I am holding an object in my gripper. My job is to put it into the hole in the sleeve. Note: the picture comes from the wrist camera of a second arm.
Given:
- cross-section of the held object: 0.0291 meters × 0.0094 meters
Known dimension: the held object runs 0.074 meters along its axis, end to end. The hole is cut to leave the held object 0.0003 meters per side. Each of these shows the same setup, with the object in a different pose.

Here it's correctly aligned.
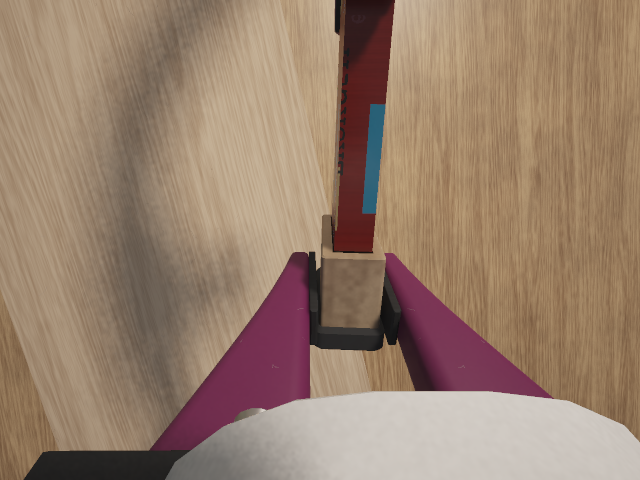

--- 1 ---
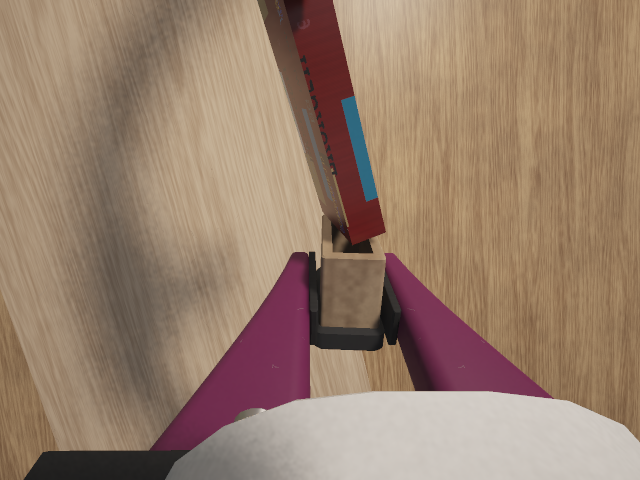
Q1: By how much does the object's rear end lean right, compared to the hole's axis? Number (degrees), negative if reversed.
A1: -17

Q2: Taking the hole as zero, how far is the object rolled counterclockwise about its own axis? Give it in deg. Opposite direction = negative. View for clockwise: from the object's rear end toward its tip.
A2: 15

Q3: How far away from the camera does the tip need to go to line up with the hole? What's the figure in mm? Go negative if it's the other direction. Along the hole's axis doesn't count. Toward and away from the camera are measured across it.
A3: -3.6

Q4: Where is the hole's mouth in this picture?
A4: (349, 232)

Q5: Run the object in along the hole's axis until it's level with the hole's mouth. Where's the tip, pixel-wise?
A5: (349, 228)

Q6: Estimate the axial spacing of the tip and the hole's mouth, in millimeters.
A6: 2.2 mm

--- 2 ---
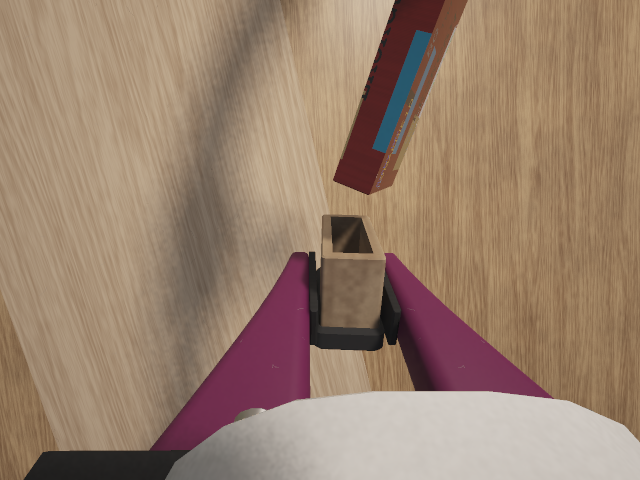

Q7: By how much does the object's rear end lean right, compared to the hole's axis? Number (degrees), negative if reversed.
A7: 16

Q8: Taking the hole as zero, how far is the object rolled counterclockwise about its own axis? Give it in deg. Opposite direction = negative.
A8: -22

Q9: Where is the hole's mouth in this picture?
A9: (349, 232)

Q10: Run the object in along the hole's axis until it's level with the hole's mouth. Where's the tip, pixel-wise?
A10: (362, 233)

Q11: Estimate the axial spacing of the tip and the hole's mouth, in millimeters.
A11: 14.2 mm

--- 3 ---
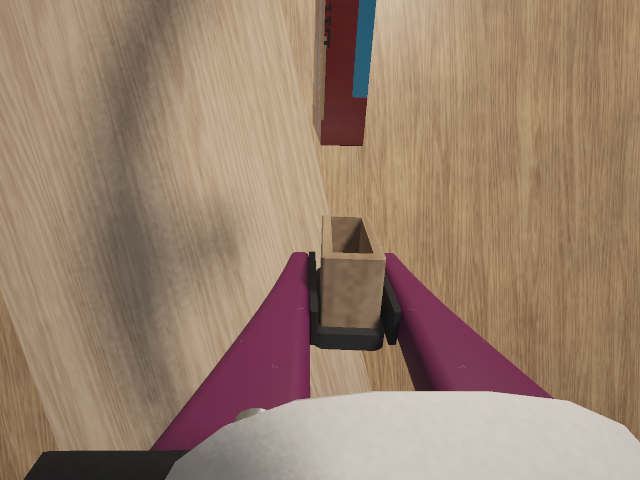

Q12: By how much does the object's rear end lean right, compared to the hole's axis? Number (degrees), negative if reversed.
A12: 1

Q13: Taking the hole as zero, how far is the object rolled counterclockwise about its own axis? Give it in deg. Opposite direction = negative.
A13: 6

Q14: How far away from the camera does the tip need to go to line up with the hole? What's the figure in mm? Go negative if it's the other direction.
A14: 1.1

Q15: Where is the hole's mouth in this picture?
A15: (349, 232)

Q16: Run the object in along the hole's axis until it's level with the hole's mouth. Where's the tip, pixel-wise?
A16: (329, 232)

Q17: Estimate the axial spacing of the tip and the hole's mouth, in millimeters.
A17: 27.2 mm

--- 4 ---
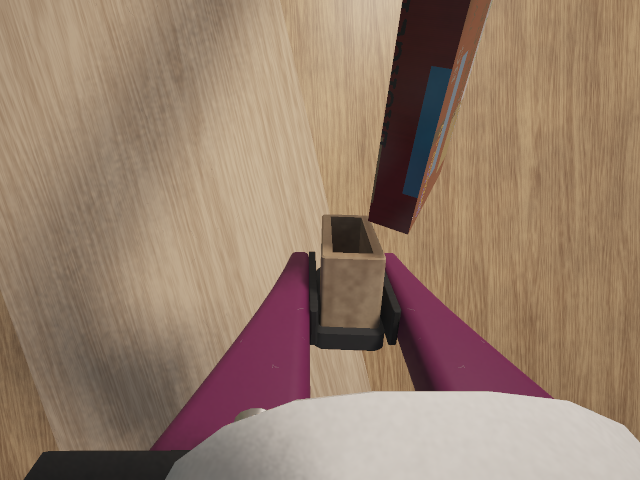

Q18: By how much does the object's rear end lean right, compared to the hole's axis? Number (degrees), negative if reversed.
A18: 4

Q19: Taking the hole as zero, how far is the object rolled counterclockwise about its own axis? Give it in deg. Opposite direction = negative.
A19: -27

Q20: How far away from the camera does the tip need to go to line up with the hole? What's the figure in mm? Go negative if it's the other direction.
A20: 5.2

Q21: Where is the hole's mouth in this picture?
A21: (349, 232)

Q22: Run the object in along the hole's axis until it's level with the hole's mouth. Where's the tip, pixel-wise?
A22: (401, 243)

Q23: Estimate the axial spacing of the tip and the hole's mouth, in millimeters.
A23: 13.0 mm

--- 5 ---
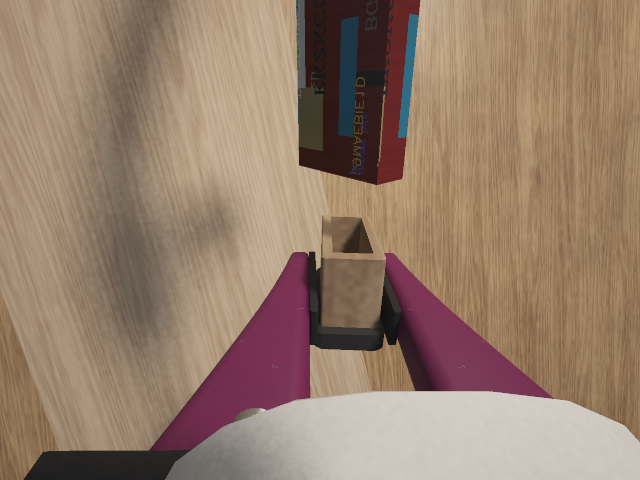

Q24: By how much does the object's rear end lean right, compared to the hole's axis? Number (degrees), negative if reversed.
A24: -1

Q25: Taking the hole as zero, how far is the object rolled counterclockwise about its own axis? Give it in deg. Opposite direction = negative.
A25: 41

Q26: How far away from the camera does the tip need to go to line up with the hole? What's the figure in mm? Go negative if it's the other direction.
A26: 1.1

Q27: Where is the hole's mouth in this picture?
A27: (349, 232)

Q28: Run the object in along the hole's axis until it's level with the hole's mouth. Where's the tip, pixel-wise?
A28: (342, 233)

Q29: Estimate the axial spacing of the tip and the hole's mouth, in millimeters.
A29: 17.3 mm

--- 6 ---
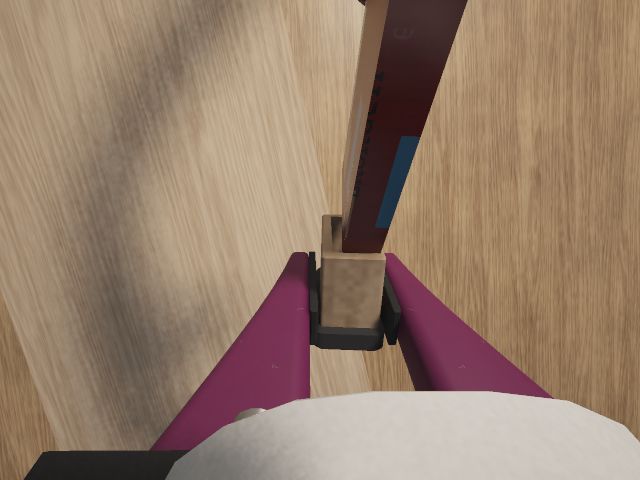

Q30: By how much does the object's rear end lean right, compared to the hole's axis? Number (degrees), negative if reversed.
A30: 5

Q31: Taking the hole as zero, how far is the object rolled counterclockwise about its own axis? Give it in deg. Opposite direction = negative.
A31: 0

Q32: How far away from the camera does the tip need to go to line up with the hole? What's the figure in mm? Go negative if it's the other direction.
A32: 2.3

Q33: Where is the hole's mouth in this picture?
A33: (349, 232)

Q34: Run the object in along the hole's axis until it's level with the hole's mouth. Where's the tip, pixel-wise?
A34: (357, 235)

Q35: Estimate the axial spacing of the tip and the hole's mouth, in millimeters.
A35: 7.8 mm

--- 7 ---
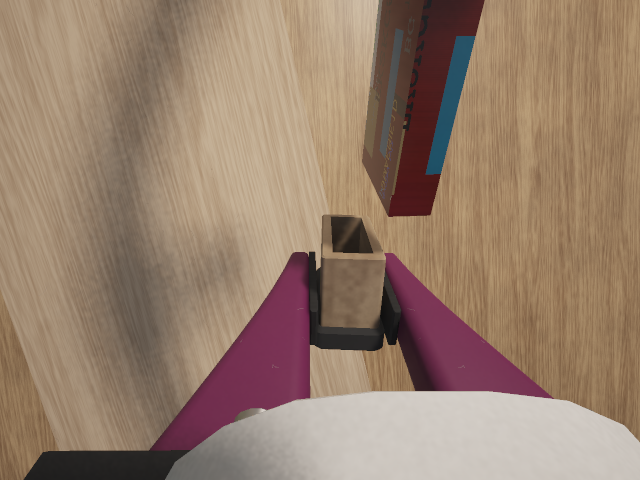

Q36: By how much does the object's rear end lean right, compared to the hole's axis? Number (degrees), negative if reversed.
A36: 2

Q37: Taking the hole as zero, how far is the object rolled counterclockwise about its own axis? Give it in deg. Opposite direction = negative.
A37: 6

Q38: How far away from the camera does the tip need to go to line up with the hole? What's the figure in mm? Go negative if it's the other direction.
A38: 5.4

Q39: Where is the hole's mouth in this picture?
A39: (349, 232)

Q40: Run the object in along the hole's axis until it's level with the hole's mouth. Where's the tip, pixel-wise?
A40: (385, 242)

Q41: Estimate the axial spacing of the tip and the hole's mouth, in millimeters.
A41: 15.2 mm
